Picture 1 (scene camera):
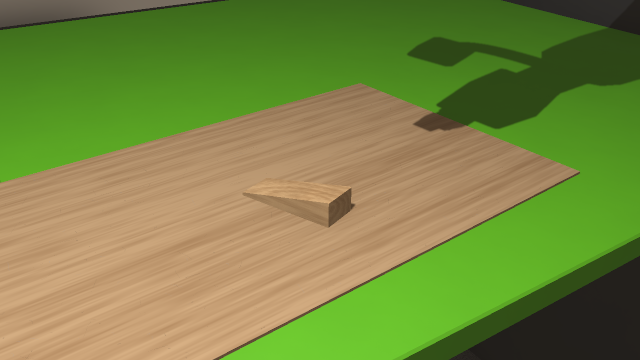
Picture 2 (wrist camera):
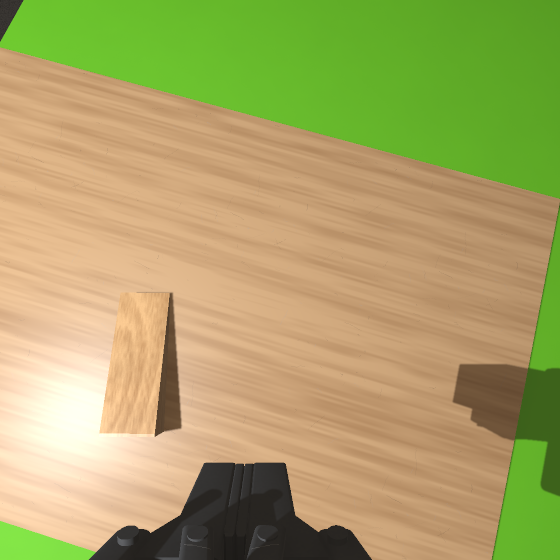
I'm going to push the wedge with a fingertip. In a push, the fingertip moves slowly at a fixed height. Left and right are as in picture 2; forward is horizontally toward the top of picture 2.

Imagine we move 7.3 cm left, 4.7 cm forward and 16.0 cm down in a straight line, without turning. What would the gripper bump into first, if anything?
Nothing
